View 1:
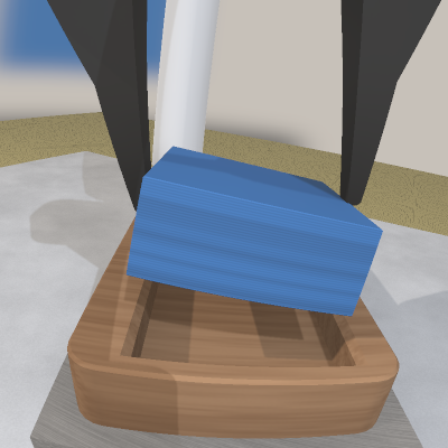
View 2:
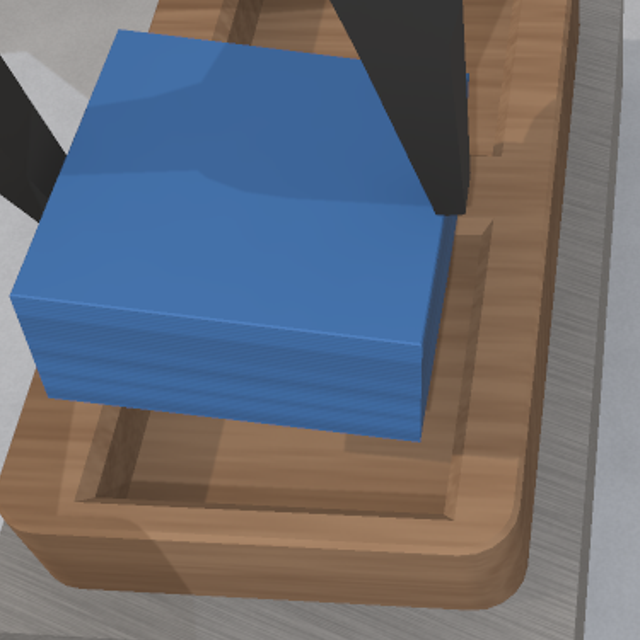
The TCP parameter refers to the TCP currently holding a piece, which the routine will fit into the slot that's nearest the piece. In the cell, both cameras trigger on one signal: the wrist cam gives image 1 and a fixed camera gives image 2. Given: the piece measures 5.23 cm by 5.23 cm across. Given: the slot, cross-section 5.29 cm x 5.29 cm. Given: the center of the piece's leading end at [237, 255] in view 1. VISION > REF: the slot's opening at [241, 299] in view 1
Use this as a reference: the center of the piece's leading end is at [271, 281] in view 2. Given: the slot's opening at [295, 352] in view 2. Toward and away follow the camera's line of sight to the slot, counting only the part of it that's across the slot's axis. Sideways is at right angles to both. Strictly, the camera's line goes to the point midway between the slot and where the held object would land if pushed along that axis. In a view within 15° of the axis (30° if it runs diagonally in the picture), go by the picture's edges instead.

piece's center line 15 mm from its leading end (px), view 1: [250, 205]
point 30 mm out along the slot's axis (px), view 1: [254, 198]
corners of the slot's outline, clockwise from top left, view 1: [160, 251], [311, 262], [358, 360], [130, 350]
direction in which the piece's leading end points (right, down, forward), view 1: [-0.25, 0.95, 0.17]
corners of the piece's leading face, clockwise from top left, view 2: [142, 141], [463, 180], [420, 443], [48, 398]
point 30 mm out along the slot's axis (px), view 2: [249, 225]
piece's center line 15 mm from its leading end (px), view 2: [263, 211]
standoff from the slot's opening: 11.3 mm
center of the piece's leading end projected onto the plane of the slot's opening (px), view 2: [288, 326]
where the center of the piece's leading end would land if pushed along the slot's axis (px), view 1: [233, 289]
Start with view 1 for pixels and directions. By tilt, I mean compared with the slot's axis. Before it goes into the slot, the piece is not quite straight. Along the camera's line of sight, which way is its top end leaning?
Away from the camera
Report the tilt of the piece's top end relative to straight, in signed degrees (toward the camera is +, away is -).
-4°
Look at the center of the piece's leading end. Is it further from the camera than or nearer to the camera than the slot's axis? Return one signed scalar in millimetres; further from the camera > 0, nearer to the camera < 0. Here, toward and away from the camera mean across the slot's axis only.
+4.7
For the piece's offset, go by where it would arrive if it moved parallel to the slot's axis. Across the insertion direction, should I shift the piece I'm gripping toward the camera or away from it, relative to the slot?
I should shift it toward the camera.
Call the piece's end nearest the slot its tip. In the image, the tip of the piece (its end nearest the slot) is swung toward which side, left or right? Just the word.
left
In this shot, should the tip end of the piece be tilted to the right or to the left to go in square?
It should be tilted to the right.
